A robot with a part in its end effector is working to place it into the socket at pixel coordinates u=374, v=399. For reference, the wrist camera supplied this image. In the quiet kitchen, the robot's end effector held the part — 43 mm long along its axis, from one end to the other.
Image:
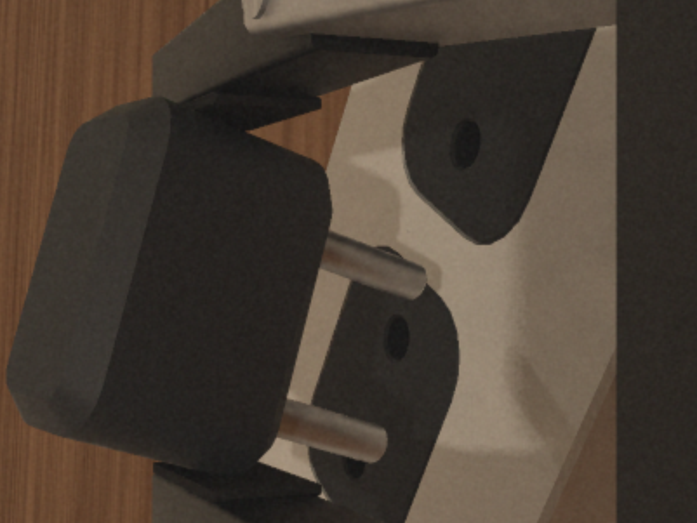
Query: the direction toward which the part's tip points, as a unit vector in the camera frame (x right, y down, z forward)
[0.84, 0.28, 0.46]

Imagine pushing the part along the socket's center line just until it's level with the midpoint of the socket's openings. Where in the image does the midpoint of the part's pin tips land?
(472, 367)

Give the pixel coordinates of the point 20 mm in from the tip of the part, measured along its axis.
(255, 317)

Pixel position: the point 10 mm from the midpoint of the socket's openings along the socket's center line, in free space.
(307, 396)

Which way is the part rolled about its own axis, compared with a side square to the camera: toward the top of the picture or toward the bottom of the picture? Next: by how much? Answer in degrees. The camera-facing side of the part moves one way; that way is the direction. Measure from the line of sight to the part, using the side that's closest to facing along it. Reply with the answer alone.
up, 7 degrees

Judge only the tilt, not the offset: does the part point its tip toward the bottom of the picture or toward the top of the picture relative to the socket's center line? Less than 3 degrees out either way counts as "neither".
down

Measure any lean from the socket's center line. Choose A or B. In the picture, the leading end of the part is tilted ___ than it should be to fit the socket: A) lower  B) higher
A

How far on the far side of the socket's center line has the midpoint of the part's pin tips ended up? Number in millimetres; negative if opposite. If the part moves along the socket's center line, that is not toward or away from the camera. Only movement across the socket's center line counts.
-22

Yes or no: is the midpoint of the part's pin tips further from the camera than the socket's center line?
no

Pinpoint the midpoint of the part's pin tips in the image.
(396, 363)

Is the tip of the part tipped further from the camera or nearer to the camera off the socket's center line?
further

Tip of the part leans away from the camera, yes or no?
Yes

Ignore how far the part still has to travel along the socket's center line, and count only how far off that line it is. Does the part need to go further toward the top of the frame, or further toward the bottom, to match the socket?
Further toward the bottom

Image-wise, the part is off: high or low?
High

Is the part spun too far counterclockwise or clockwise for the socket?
Counterclockwise

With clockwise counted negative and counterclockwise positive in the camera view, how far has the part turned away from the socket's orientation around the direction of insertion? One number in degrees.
+28°

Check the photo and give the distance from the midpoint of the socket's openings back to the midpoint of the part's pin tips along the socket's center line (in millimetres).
10 mm

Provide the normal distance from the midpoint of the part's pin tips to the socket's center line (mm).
23 mm
